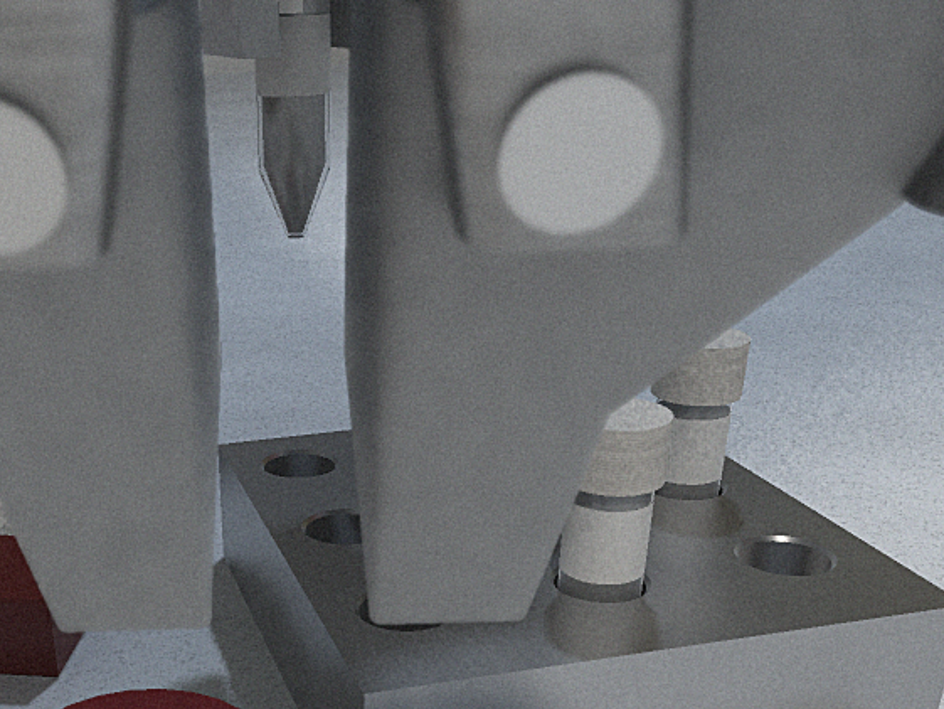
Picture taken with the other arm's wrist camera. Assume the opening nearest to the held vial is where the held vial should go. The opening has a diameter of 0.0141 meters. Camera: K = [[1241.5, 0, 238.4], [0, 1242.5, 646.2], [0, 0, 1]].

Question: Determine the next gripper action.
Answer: It's lined up and straight, so push it straight in.

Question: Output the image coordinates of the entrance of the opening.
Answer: (299,463)

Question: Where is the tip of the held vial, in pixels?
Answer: (295,236)

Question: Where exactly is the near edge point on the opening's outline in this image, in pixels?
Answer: (299,476)

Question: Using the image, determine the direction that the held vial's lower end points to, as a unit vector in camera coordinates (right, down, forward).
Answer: [0.04, 0.87, 0.48]

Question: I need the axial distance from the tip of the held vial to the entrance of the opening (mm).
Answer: 43.2 mm

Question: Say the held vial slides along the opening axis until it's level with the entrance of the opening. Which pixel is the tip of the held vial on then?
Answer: (299,463)

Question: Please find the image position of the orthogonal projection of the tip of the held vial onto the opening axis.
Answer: (295,236)

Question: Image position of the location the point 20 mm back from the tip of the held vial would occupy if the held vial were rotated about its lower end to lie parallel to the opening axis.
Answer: (293,116)
